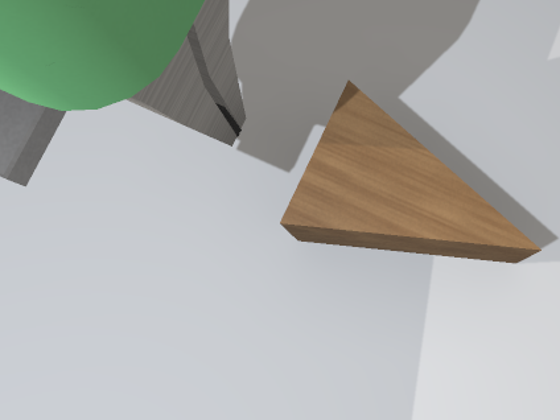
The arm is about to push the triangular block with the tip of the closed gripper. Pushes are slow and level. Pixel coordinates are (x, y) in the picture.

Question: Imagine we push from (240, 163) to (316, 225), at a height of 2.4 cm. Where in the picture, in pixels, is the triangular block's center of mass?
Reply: (389, 196)

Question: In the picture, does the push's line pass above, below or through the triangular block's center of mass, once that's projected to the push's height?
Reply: Below it

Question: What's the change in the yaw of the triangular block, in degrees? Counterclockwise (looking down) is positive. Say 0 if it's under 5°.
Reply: 16
